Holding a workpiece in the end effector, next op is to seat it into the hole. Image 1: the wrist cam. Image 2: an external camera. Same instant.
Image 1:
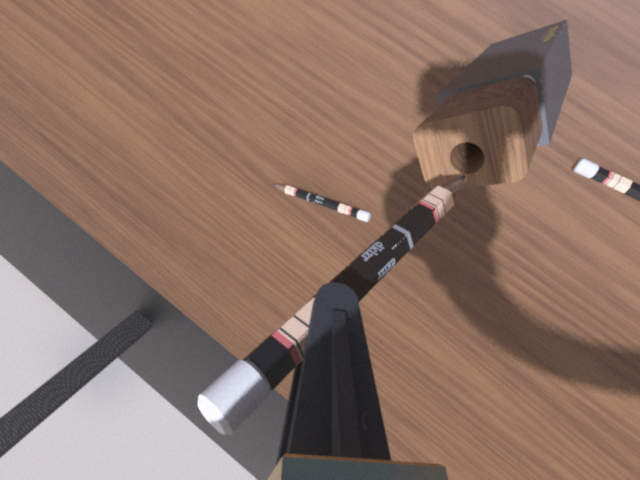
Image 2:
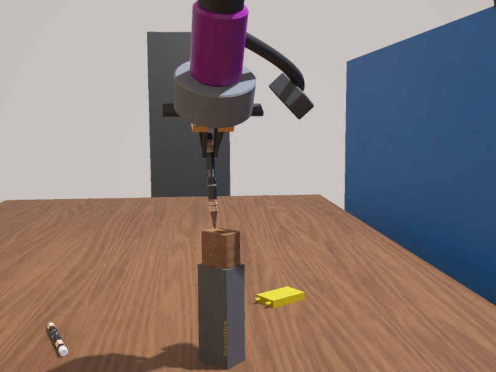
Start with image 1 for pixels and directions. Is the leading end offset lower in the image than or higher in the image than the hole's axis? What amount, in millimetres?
lower, 5.4 mm

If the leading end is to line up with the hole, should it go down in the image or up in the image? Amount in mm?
up, 5.4 mm

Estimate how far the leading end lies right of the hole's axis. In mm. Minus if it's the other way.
+1.3

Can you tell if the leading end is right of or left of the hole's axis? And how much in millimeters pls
right, 1.3 mm

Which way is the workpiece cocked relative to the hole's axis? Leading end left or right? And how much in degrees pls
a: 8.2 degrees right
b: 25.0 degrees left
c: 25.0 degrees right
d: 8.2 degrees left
a

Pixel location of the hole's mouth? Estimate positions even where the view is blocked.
[466, 158]

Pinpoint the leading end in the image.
[464, 176]

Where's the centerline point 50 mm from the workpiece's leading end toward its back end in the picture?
[395, 242]

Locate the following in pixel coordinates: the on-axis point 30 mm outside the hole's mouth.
[442, 195]

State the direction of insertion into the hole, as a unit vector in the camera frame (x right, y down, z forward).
[0.51, -0.54, 0.67]

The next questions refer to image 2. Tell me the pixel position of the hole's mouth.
[218, 231]

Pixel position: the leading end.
[214, 228]

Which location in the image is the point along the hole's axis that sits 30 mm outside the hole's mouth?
[218, 205]

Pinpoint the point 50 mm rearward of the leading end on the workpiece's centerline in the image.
[211, 184]

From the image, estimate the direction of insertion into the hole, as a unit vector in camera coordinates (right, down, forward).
[0.01, 0.99, 0.12]

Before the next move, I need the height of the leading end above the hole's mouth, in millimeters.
4.0 mm

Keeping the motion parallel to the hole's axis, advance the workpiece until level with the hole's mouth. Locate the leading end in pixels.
[215, 232]

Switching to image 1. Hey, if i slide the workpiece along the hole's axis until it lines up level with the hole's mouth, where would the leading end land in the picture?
[467, 172]

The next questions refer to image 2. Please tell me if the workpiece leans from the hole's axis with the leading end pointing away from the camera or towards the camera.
towards

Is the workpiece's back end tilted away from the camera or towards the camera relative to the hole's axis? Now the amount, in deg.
away, 7.4 degrees
